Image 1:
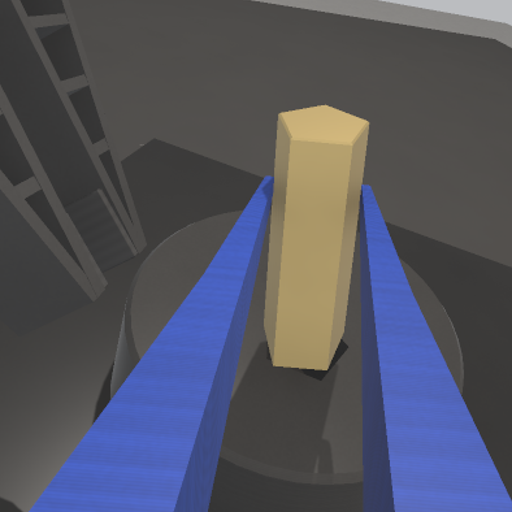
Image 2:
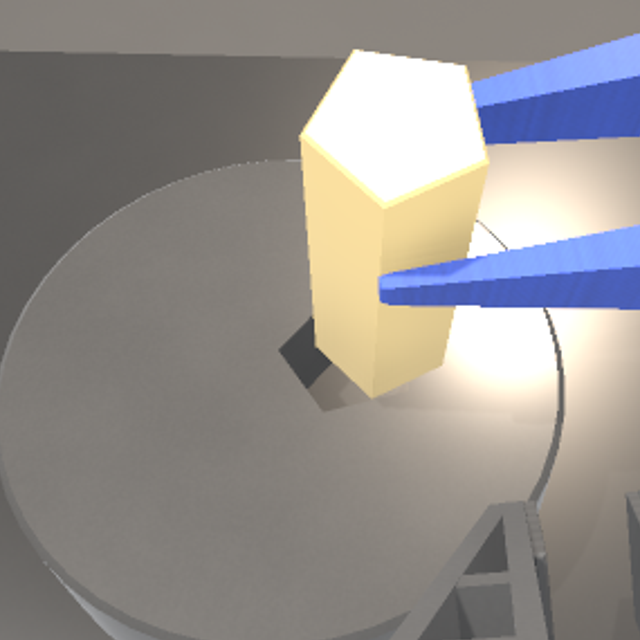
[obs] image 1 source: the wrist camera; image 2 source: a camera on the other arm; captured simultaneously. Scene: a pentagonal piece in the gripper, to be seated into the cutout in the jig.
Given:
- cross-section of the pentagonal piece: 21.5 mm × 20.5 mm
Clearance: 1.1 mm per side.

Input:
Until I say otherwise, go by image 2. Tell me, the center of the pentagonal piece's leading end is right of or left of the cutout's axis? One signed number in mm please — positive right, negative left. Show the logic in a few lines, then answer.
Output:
Tip at (382, 338), cutout at (350, 352)
Gap along the axis ≈ 5.3 mm
Pushed straight in, it lands at (382, 354)
Its miss has a component of 31.8 px right
Scale that way ≈ 5.73 px/mm
Offset = 31.8 / 5.73 = 5.5 mm
=> 5.5
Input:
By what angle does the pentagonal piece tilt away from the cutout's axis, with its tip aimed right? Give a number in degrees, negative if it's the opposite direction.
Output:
-2
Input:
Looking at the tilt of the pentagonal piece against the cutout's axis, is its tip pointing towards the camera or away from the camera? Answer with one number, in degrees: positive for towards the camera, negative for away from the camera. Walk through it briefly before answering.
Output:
If it were straight, the pentagonal piece would be seen about 33° from end-on
It's seen about 23° from end-on
Its tail end leans 33 - 23 = 10° towards the camera, so its tip points away from the camera
=> -10
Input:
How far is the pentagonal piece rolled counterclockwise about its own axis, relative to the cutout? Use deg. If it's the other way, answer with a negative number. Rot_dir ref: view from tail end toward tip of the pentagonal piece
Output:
12
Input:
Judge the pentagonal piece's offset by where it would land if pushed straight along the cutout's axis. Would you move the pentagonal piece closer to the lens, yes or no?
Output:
No
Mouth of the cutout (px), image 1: (304, 341)
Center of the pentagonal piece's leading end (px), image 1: (302, 340)
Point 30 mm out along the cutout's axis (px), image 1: (332, 250)
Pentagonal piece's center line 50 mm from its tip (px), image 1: (319, 170)
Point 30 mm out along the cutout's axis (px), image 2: (343, 246)
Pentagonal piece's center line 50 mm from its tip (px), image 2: (394, 178)
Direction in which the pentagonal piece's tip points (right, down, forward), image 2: [-0.03, 0.36, 0.93]
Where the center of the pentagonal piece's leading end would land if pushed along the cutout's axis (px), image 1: (297, 355)
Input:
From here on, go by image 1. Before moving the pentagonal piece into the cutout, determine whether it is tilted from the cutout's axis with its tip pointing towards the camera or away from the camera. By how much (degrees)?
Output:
Away, 2°
